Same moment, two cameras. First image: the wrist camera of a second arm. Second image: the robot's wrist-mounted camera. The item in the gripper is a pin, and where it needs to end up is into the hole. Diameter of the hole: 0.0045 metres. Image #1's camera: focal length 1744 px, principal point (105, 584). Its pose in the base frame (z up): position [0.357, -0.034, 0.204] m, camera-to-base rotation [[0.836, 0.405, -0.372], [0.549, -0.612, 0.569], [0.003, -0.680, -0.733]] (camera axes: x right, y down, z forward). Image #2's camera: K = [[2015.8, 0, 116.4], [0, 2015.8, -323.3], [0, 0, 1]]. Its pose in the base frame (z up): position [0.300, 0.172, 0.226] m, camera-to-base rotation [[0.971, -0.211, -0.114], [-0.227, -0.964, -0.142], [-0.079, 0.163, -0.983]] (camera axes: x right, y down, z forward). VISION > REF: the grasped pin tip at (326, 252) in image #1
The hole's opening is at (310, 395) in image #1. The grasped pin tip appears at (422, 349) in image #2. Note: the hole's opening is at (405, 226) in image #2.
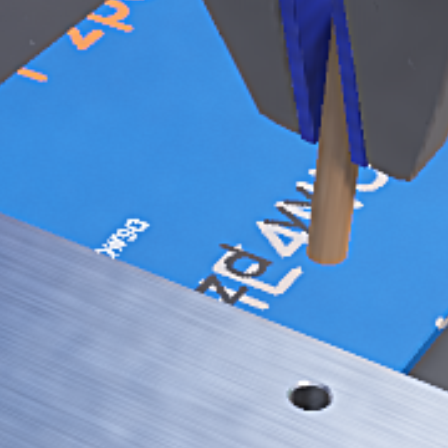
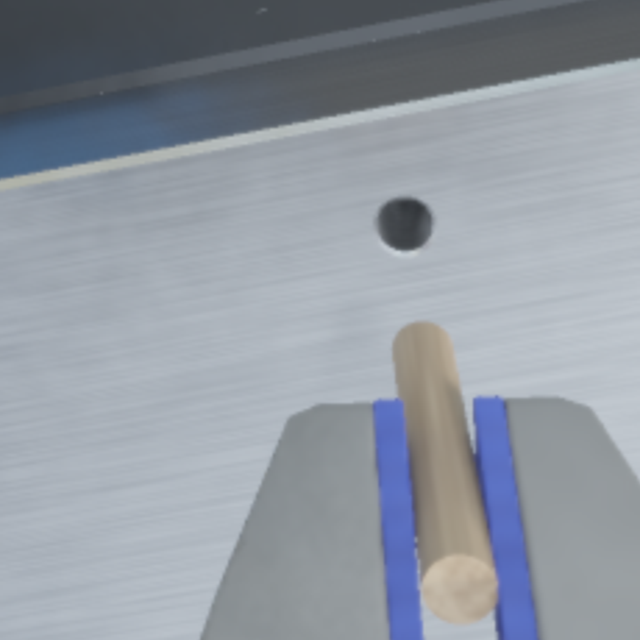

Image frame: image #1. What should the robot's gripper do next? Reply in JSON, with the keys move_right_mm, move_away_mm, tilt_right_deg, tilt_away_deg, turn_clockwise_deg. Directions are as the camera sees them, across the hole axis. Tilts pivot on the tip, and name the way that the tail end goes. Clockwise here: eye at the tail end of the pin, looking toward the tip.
{"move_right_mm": 0.0, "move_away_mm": 0.0, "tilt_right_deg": 0, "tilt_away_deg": 0, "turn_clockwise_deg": 0}
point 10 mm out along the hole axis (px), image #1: (318, 325)
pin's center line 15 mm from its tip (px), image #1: (342, 127)
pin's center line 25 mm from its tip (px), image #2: (456, 564)
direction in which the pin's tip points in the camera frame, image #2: [0.07, -0.16, 0.98]
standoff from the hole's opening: 20 mm
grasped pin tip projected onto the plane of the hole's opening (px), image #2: (405, 227)
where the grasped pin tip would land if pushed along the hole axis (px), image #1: (309, 396)
